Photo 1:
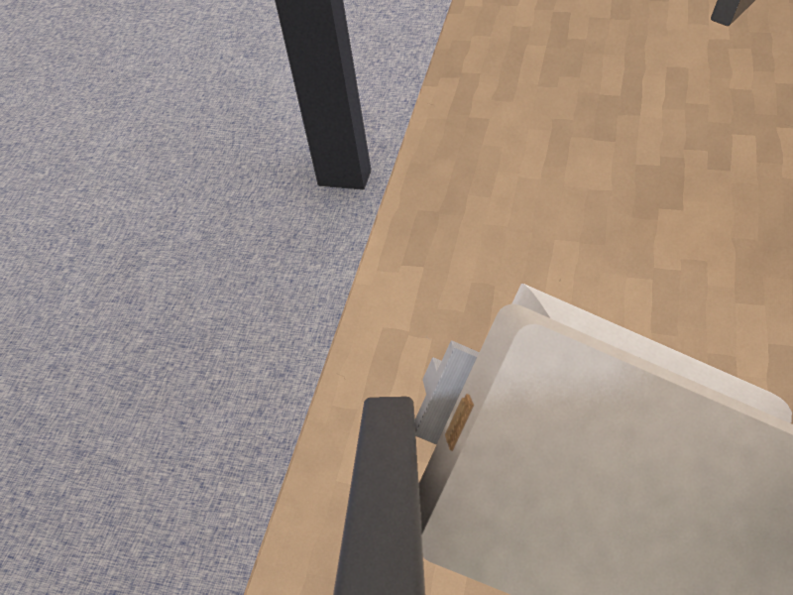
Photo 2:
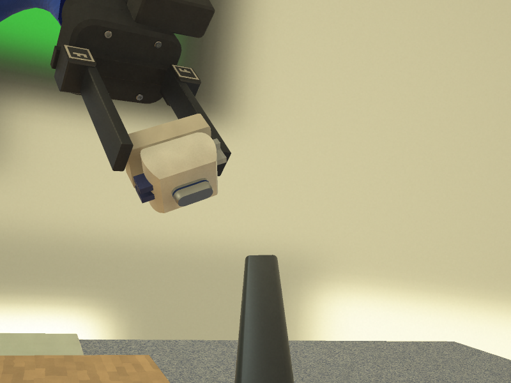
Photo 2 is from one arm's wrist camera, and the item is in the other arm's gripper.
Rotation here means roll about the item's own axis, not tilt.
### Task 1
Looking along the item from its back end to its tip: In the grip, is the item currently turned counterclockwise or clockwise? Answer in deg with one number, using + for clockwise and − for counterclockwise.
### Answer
25

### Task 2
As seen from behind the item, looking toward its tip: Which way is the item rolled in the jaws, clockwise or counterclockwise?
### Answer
Clockwise

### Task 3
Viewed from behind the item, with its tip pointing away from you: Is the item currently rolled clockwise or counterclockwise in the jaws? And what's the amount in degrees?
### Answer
Clockwise, 25°

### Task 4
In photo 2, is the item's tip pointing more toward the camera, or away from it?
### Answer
Toward

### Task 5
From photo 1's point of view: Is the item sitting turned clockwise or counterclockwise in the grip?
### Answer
Clockwise
